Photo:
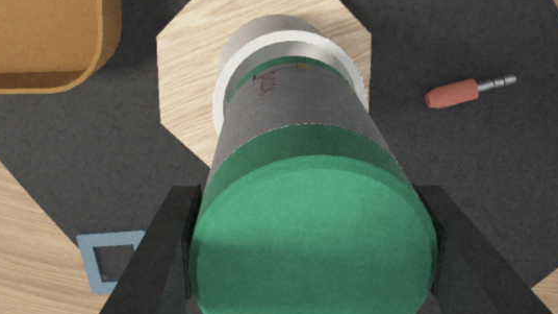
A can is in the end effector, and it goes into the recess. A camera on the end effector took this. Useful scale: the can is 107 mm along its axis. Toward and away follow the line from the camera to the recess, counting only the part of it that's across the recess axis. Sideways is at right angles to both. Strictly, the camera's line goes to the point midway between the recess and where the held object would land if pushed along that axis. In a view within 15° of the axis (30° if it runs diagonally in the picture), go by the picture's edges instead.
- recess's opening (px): [290, 108]
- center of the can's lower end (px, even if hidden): [293, 121]
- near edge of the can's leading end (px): [271, 64]
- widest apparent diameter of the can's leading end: 124 px
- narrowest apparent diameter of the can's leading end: 118 px
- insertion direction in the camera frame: [-0.07, -0.28, 0.96]
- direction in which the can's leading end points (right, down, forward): [-0.01, -0.29, 0.96]
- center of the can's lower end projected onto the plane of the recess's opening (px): [289, 110]
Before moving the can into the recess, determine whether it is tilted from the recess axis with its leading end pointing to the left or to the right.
right
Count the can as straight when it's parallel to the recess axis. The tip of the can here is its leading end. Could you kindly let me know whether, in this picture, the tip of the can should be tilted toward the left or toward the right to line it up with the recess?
The tip should be tilted toward the left.
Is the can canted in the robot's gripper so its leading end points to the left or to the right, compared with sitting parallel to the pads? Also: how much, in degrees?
0°
